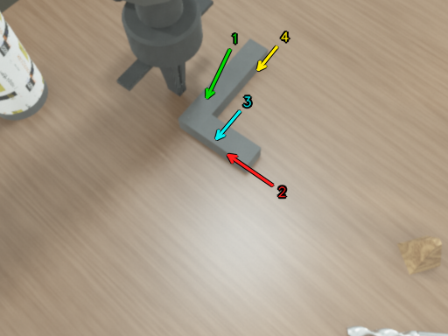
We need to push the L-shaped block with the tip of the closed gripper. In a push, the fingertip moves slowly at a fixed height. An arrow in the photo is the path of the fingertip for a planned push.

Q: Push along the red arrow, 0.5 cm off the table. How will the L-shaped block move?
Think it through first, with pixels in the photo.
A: The push goes from (272, 185) to (228, 155).
In the photo, it goes mostly left.
The center of mass is at (226, 106).
The push's line passes below the center of mass.
Pushing left, below the center of mass, turns it clockwise.
Answer: It slides, and turns clockwise by about 15° (seen from above).
